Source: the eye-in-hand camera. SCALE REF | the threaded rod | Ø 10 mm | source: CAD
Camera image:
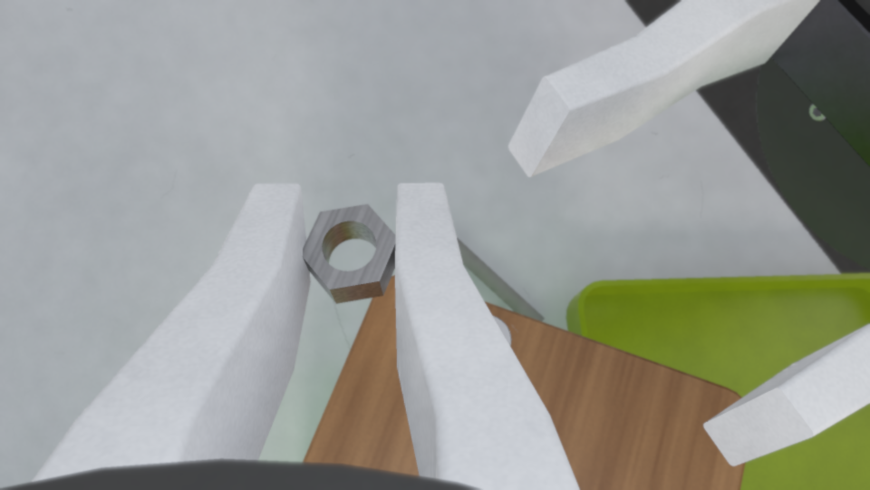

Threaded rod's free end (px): [486, 338]
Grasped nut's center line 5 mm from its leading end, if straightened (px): [352, 252]
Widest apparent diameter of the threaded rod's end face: 50 px
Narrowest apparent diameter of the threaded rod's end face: 47 px
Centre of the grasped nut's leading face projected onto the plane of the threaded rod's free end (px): [355, 265]

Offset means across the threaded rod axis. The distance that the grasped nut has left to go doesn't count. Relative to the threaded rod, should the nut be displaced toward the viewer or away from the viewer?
Toward the viewer

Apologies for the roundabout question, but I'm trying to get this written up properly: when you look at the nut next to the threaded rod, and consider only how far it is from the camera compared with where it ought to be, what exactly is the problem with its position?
It's too far from the camera
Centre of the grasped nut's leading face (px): [354, 262]
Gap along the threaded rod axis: 1.5 mm
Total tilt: 3°
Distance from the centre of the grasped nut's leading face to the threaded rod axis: 29.8 mm
